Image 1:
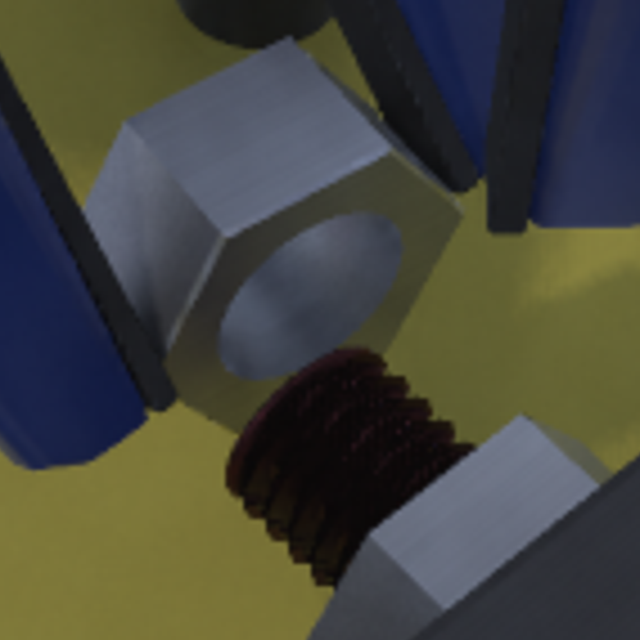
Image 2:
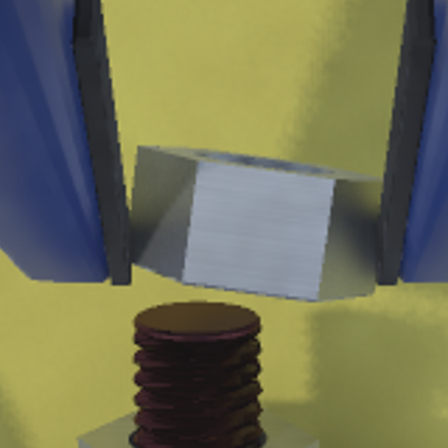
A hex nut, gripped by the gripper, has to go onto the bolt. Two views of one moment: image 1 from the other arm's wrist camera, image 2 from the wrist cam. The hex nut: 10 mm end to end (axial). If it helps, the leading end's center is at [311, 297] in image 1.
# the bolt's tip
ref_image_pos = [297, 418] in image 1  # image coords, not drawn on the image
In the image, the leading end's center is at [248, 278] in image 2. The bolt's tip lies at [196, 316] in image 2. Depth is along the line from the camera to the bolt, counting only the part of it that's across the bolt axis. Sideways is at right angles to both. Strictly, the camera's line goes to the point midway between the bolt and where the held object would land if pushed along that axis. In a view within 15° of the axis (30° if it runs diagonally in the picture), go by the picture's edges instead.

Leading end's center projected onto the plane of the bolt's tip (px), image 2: [248, 325]
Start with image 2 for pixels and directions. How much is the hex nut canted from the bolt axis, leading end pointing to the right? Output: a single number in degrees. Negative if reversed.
-8
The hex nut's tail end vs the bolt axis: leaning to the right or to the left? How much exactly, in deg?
Right, 8°
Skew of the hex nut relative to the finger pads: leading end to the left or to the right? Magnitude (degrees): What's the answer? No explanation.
Left, 8°
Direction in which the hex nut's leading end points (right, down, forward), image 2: [-0.14, 0.98, 0.15]
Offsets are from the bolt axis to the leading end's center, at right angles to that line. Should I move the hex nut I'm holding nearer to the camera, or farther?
I should move it farther.
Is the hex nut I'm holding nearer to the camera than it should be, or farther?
It's nearer than it should be.
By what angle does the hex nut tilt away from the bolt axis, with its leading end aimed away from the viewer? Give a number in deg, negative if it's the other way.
-6
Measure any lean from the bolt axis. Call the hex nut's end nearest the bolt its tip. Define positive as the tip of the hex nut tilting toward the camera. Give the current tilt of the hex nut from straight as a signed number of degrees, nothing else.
6
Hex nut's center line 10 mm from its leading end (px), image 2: [264, 165]
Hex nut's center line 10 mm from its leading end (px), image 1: [216, 187]
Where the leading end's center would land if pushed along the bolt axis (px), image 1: [361, 344]
